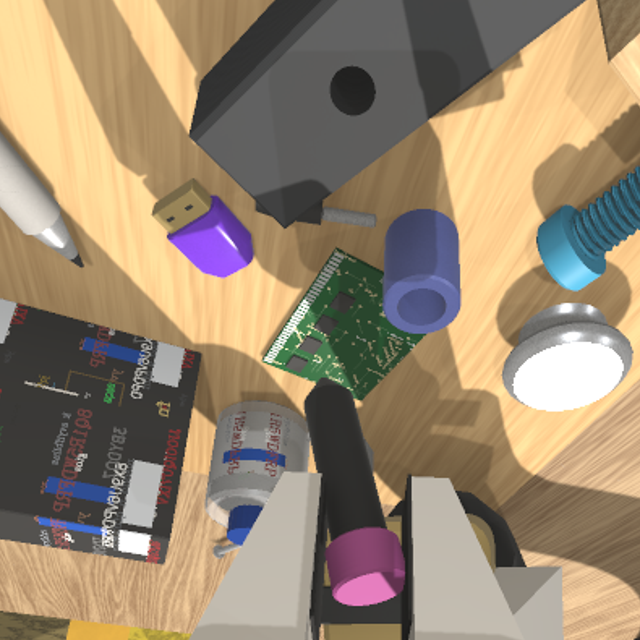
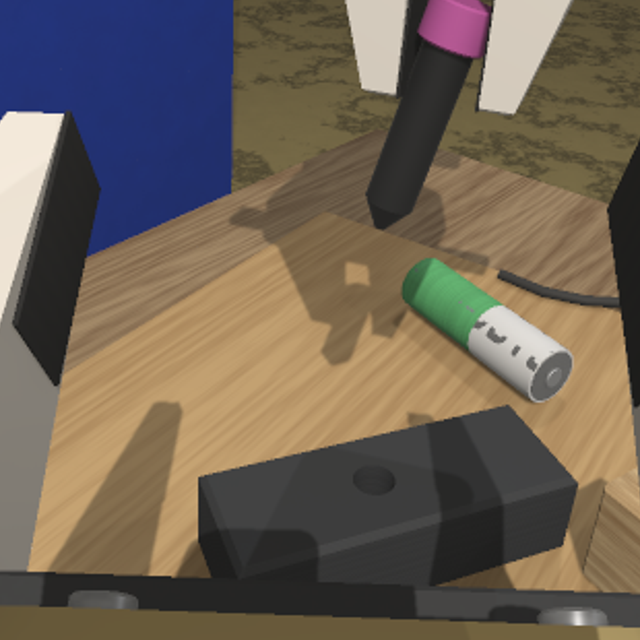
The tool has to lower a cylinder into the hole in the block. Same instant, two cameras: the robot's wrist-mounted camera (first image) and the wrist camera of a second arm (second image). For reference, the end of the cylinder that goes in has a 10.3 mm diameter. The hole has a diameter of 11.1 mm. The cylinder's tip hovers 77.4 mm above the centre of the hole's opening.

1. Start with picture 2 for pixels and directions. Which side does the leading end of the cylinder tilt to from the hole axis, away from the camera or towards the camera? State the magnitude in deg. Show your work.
If it were straight, the cylinder would be seen about 63° from end-on
It's seen about 67° from end-on
Its back end leans 67 - 63 = 4° away from the camera, so its leading end points towards the camera
Answer: towards, 4°

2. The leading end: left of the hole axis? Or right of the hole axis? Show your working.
Leading end at (379, 227), hole at (374, 479)
Gap along the axis ≈ 77.4 mm
Pushed straight in, it lands at (352, 504)
Its miss has a component of 19.2 px left
Scale that way ≈ 3.96 px/mm
Offset = 19.2 / 3.96 = 4.8 mm
Answer: left

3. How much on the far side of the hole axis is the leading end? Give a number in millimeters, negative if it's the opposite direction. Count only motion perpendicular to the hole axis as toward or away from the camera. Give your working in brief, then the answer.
Picture 2: leading end at (379, 227), hole at (374, 479)
Picture 1: leading end at (323, 380), hole at (352, 91)
Let g be the gap along the axis, d the offset away from picture 2's camera, and s the offset to the right in picture 2
s ≈ -4.9 mm
In picture 2 it looks 50.5 mm out along the axis: 0.74 g + 0.68 d + 0.01 s = 50.5
In picture 1 it looks 48.3 mm out along the axis: 0.51 g - 0.83 d - 0.24 s = 48.3
Solving: g = 77.0 mm, d = -9.5 mm
Answer: -9.5

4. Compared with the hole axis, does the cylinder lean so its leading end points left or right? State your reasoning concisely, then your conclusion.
Leading end at (379, 227)
30 mm back along its center line: (430, 95)
If it were straight, that would be at (392, 89)
The difference has a component of 38.6 px right
At about 5.19 px/mm, that's 38.6 / 5.19 = 7.4 mm
Its back end leans asin(7.4 / 30) = 14° that way, so its leading end points left
Answer: left
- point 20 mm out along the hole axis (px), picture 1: (348, 147)
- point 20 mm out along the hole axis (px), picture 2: (380, 418)
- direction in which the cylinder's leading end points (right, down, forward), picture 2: [-0.32, 0.85, 0.42]
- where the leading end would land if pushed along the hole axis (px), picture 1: (341, 135)

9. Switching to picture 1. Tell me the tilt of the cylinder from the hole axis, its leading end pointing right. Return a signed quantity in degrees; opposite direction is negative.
-13
